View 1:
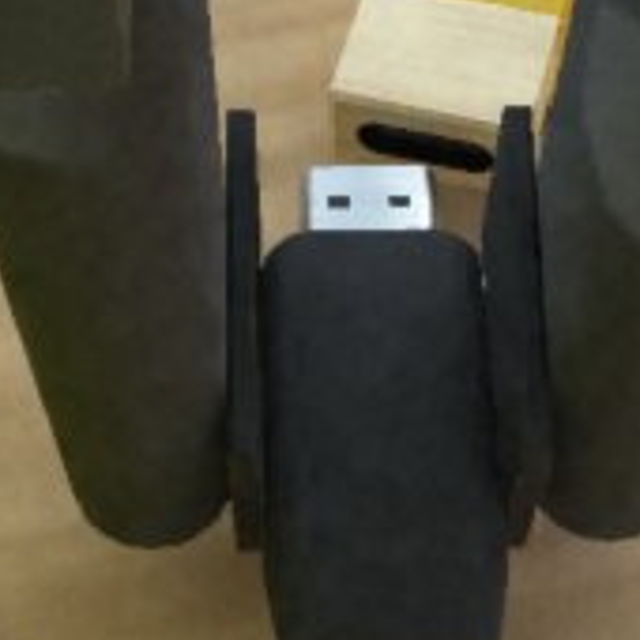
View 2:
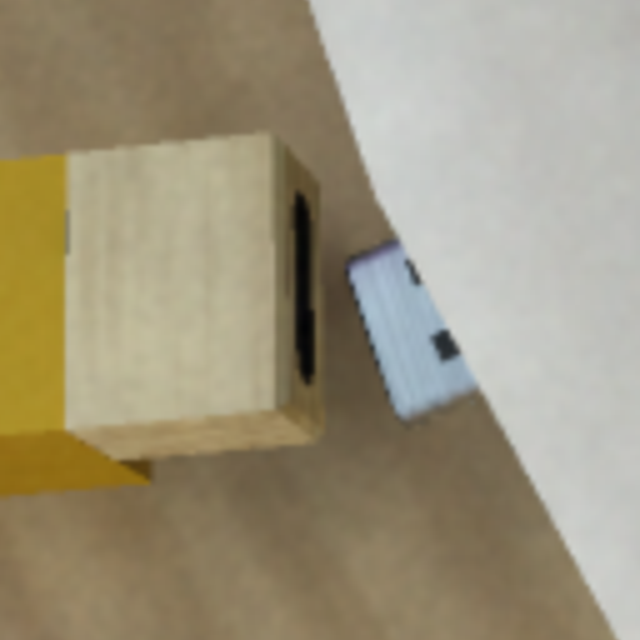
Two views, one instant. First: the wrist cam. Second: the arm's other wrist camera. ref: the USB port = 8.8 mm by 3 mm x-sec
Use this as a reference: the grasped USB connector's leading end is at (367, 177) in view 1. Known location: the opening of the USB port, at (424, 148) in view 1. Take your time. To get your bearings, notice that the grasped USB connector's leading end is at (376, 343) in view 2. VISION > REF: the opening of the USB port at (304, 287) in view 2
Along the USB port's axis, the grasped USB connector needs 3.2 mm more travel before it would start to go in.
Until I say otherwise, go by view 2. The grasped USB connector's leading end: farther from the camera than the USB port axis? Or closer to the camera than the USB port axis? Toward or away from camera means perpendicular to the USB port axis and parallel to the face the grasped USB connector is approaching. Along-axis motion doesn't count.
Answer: Closer
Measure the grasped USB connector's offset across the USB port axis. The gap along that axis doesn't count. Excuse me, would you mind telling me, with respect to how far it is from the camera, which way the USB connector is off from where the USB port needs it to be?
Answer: Too near the camera
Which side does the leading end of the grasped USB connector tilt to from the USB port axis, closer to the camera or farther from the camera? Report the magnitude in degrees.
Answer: Farther, 3°
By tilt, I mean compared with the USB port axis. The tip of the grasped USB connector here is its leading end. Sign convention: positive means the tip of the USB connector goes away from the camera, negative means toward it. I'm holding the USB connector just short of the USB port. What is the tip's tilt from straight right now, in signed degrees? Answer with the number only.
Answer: 3
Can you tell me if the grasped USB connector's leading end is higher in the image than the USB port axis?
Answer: No
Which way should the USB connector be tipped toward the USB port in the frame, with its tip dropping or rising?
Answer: rising
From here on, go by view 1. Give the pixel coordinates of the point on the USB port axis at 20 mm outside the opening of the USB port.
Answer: (339, 415)
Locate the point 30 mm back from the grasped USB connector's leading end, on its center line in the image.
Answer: (386, 583)
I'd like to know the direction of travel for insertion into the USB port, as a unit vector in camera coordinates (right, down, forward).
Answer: [0.27, -0.82, 0.51]
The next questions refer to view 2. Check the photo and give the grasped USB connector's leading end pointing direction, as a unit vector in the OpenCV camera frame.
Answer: [-0.90, 0.41, 0.17]
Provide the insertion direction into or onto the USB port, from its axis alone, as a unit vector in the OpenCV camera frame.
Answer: [-0.99, 0.10, 0.13]
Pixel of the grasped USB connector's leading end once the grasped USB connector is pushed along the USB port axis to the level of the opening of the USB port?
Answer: (305, 350)
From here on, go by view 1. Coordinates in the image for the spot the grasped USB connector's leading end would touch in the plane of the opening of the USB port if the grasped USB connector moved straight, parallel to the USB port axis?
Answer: (380, 138)
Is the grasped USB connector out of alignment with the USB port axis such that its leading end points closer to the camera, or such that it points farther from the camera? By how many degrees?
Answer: Farther, 11°
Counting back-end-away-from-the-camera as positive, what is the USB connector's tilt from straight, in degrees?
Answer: -11 degrees
